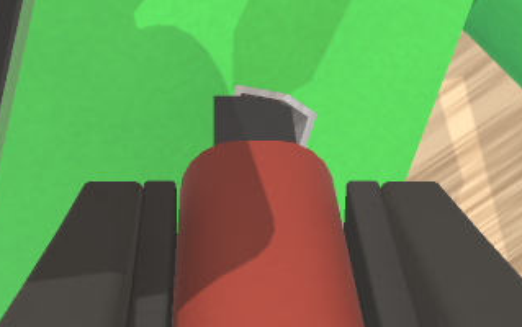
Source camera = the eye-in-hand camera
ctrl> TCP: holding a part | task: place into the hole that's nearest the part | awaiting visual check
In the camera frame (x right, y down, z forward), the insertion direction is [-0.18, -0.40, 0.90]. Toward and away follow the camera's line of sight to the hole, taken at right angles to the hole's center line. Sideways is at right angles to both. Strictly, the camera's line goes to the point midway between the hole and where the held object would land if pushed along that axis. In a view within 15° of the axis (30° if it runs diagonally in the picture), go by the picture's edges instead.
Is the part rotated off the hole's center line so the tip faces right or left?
Right
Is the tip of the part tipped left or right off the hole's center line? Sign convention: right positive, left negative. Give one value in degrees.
10
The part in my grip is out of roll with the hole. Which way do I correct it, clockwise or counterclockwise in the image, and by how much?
Clockwise, by 16°.
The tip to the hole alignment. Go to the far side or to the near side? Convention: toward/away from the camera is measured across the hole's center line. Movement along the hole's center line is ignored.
Far side
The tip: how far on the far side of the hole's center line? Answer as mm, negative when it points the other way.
-4
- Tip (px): (251, 132)
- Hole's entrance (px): (265, 136)
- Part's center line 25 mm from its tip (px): (263, 287)
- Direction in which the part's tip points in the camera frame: [0.00, -0.43, 0.90]
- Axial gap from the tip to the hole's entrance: 5 mm
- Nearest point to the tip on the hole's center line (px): (276, 157)
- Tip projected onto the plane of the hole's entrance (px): (241, 112)
